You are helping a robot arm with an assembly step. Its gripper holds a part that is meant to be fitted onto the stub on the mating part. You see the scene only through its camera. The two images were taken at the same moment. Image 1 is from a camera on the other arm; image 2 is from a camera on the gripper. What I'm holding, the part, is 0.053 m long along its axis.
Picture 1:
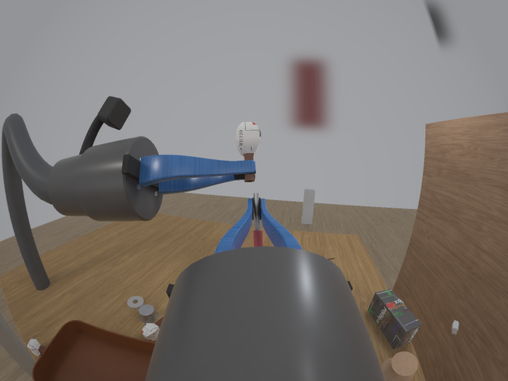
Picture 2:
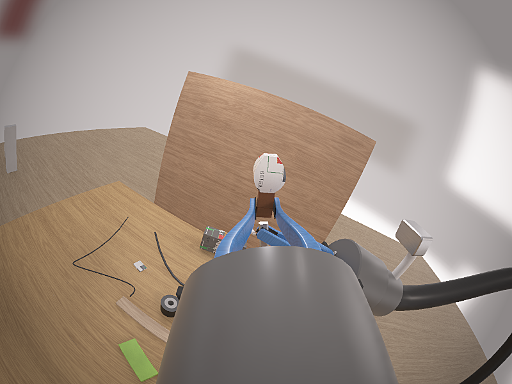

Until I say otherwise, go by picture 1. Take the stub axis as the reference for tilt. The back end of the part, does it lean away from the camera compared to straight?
No

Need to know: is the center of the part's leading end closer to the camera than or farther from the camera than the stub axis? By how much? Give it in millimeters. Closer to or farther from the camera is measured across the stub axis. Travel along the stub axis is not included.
0.2 mm closer

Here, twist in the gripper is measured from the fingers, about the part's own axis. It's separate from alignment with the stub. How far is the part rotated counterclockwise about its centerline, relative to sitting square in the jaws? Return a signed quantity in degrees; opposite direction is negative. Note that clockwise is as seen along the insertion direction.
2

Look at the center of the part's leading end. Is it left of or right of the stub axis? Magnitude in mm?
4.9 mm left
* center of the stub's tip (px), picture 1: (255, 193)
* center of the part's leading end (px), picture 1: (249, 181)
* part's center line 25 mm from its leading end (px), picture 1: (248, 153)
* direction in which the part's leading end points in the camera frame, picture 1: [0.04, 1.00, -0.06]
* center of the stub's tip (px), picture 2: (263, 222)
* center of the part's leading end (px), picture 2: (263, 215)
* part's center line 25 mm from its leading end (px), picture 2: (266, 188)
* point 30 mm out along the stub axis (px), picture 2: (262, 192)
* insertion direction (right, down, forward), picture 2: [0.04, 0.91, 0.41]
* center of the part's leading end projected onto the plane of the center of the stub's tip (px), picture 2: (263, 225)
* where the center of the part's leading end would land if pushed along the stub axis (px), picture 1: (250, 194)
